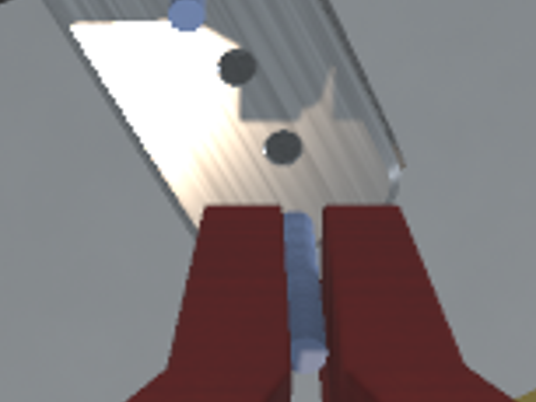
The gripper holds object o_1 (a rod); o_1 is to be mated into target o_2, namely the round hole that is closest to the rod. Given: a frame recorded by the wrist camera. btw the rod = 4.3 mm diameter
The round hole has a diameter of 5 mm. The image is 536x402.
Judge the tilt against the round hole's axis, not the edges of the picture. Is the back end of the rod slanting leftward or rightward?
It slants leftward.
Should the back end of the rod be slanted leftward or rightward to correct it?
It should be slanted rightward.
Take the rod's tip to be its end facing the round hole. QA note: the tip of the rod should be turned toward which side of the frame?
Left
